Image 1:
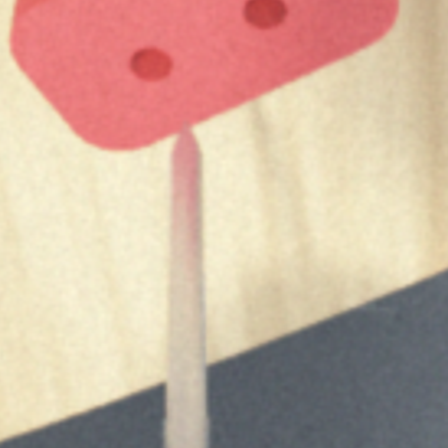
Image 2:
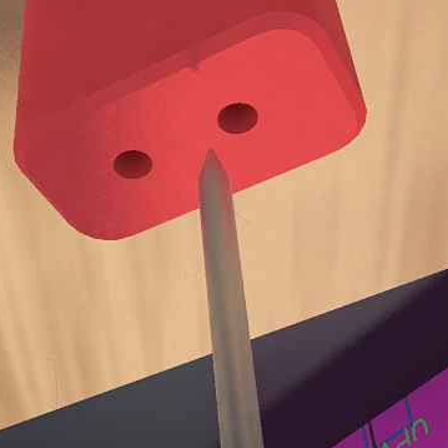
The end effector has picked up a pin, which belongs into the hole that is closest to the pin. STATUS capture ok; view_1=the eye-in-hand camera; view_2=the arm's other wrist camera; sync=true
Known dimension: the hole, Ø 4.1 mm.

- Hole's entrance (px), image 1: (151, 64)
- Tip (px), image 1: (186, 121)
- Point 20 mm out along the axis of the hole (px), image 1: (145, 213)
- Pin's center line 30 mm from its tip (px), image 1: (186, 375)
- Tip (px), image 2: (210, 149)
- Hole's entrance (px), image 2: (237, 118)
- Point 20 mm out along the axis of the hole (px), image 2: (260, 270)
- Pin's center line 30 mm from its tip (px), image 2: (239, 420)
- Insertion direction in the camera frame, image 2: [-0.01, -0.69, 0.73]
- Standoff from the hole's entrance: 6.3 mm
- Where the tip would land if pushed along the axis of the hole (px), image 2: (205, 106)
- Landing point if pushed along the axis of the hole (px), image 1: (186, 77)
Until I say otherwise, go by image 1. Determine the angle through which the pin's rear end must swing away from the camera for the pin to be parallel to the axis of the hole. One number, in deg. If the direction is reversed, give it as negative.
-1
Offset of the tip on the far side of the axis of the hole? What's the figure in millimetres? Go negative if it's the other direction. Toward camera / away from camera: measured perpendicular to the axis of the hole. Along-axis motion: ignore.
+1.5
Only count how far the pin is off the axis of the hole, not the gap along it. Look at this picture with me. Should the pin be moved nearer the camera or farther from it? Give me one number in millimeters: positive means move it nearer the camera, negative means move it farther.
+1.5 mm
